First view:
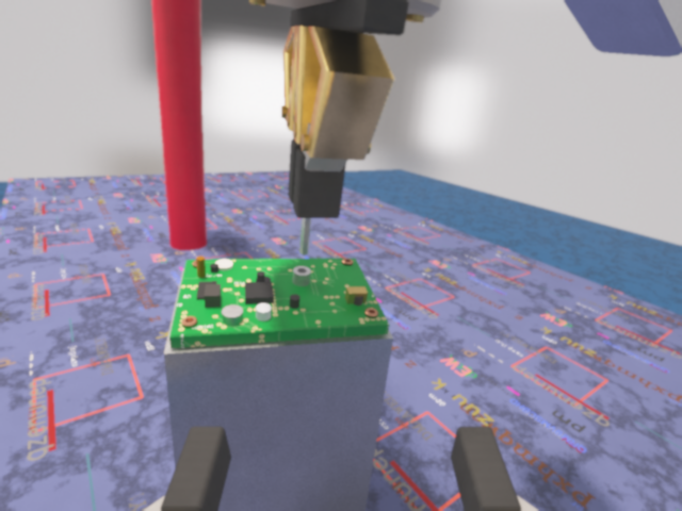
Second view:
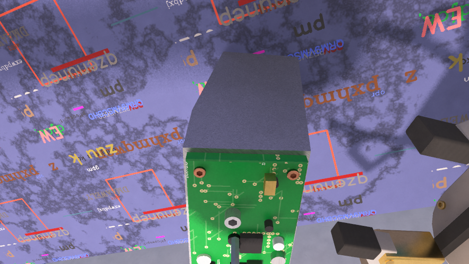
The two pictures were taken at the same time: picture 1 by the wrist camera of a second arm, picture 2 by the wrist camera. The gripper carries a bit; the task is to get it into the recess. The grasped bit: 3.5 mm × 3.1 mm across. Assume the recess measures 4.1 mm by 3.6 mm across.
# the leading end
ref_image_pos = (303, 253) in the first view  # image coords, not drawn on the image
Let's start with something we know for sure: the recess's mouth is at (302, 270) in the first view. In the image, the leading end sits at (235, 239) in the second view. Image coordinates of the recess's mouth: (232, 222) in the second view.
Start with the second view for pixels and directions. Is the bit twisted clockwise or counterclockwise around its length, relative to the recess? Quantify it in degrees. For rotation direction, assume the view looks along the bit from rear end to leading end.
Hard to tell from this view: somewhere between 19° clockwise and 10° counterclockwise. A closer look or another angle would help.
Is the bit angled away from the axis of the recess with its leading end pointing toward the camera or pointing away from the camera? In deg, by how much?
0°
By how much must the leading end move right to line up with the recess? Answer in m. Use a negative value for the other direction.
-0.0010
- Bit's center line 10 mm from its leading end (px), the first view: (305, 230)
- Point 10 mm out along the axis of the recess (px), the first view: (303, 248)
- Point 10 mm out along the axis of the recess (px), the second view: (232, 242)
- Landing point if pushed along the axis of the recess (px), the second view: (235, 222)
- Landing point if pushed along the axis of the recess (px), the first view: (302, 272)
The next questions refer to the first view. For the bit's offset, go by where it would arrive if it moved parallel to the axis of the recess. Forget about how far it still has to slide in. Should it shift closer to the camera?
No
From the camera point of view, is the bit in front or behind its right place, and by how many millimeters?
In front, 1.0 mm
